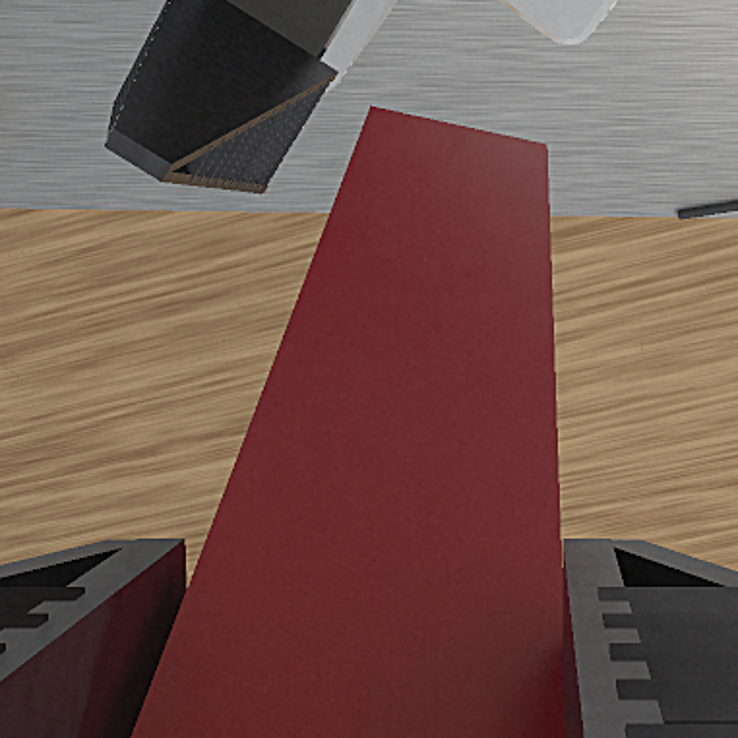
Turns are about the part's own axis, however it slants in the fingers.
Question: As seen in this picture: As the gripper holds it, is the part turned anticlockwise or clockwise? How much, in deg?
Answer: 13 deg clockwise
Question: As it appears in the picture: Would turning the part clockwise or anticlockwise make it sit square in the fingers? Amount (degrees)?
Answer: 13 deg anticlockwise
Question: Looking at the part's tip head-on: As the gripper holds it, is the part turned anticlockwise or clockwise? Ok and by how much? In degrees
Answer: 13 deg anticlockwise
